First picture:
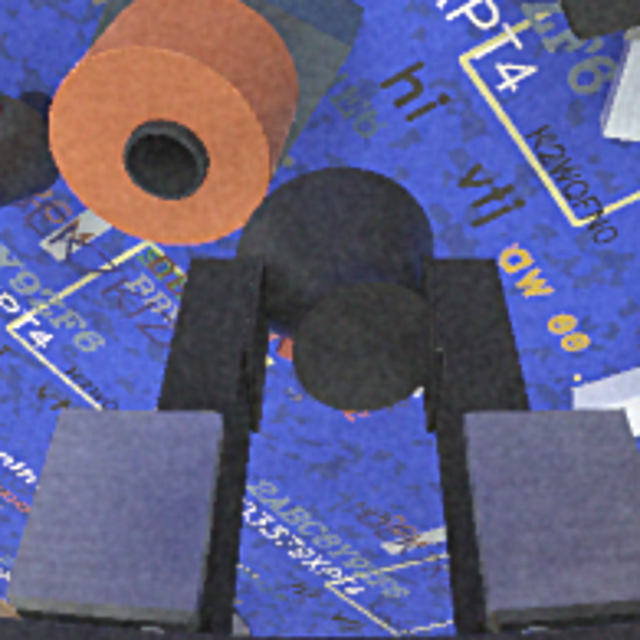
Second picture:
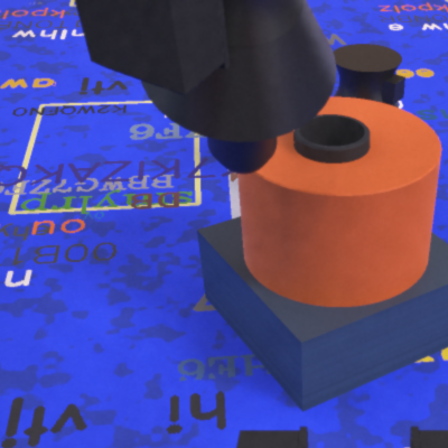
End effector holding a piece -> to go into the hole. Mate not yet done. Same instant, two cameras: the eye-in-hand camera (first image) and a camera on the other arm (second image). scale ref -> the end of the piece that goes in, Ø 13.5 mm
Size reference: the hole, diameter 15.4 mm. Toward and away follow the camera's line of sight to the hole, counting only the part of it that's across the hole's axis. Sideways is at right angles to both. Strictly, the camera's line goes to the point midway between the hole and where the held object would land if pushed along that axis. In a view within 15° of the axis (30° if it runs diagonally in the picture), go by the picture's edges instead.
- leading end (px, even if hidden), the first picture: [317, 209]
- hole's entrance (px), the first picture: [162, 165]
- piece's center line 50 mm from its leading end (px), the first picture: [367, 348]
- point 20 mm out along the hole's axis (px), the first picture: [130, 225]
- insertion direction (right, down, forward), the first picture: [0.14, -0.61, 0.78]
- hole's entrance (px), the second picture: [332, 130]
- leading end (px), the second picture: [243, 153]
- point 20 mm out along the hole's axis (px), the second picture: [333, 42]
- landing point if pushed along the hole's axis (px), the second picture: [245, 191]
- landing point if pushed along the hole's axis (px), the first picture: [324, 184]
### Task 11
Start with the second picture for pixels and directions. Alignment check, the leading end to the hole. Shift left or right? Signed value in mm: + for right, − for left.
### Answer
+19.3
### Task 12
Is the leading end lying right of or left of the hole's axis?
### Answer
left
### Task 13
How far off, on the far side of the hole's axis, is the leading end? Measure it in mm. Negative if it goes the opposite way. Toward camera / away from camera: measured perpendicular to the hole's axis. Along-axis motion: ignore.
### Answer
-27.6
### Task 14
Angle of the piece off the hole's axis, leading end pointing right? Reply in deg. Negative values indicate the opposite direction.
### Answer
-2
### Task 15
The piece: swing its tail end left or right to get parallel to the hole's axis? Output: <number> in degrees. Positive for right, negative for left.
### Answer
-2
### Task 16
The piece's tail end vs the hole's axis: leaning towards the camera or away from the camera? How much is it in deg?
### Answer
towards, 22 degrees
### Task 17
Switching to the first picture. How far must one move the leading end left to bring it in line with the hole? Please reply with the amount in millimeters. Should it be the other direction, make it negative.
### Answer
+31.8
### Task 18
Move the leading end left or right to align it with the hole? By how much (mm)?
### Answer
left, 31.8 mm
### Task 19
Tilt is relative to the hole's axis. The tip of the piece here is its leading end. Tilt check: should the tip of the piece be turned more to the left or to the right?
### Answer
right
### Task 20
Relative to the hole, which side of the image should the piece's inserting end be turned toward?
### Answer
Right
